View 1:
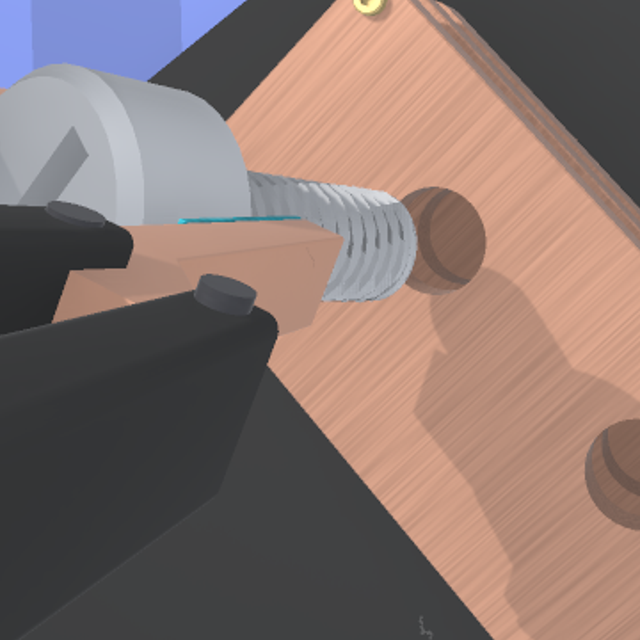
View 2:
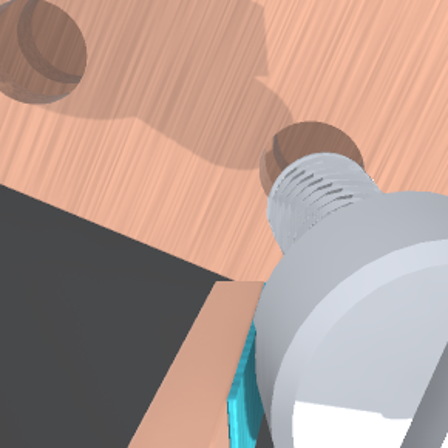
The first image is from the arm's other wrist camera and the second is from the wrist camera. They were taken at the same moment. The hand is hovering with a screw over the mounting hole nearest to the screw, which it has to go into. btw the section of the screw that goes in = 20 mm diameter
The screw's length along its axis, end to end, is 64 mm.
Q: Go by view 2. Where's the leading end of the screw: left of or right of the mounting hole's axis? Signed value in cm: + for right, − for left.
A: 0.32

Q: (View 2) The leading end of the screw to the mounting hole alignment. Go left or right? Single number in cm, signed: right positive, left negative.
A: -0.32

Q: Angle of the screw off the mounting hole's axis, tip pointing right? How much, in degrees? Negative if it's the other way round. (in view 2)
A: -17

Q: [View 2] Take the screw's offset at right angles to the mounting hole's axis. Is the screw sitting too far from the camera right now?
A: No

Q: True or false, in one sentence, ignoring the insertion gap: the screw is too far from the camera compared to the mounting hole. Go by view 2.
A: False, it is not too far from the camera.

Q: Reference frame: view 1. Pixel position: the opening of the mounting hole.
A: [434, 241]

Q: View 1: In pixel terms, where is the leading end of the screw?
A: [375, 246]

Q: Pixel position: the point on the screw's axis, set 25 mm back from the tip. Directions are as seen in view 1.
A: [269, 237]

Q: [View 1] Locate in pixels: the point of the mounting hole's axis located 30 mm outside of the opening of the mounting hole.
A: [370, 254]

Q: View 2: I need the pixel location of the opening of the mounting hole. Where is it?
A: [312, 172]

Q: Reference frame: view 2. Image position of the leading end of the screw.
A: [320, 202]

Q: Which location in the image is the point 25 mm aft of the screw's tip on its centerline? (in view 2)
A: [355, 260]

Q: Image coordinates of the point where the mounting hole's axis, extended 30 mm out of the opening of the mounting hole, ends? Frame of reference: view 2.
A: [293, 230]

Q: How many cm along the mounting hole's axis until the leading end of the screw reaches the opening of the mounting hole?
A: 1.95 cm

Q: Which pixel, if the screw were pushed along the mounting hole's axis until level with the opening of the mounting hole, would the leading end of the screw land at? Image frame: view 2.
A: [329, 167]

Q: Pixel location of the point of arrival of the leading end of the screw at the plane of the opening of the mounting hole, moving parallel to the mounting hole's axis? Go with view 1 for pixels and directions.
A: [416, 238]
